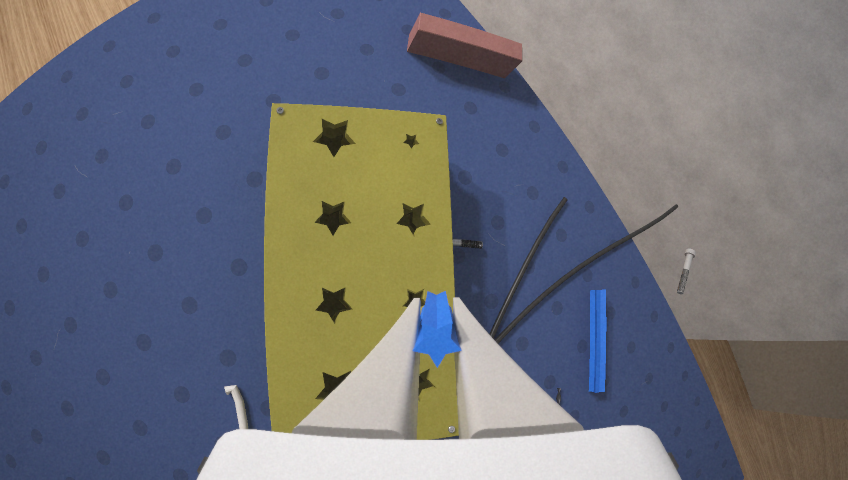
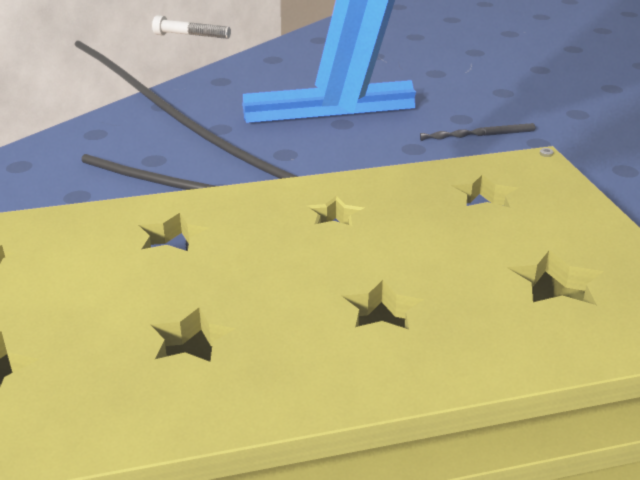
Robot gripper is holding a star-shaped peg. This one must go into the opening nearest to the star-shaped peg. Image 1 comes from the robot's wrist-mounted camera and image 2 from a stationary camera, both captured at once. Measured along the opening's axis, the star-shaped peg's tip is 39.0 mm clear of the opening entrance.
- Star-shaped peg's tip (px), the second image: [339, 95]
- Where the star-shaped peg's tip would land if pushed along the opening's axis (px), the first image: [415, 302]
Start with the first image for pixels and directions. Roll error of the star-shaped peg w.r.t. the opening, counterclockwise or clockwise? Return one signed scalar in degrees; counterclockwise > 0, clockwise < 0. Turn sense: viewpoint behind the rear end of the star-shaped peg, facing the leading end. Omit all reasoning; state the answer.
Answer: 0
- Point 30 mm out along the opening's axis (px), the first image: [432, 301]
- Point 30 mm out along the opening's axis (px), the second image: [335, 123]
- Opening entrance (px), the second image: [334, 211]
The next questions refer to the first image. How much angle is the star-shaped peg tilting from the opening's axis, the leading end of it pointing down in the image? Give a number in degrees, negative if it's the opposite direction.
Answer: -8
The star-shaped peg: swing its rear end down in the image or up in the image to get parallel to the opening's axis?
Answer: Up
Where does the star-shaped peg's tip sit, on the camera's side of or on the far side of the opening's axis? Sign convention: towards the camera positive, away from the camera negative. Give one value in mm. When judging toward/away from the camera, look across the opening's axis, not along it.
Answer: +0.9
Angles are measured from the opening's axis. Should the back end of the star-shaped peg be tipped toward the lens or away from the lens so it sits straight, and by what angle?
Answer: Away from the lens, 19°
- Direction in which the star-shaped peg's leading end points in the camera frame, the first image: [0.03, 0.02, 1.00]
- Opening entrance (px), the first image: [416, 301]
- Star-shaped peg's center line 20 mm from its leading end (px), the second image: [355, 39]
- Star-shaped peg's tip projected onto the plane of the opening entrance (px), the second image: [337, 212]
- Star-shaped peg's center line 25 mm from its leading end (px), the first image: [436, 310]
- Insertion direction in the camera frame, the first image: [-0.30, 0.14, 0.94]
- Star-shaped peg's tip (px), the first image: [436, 303]
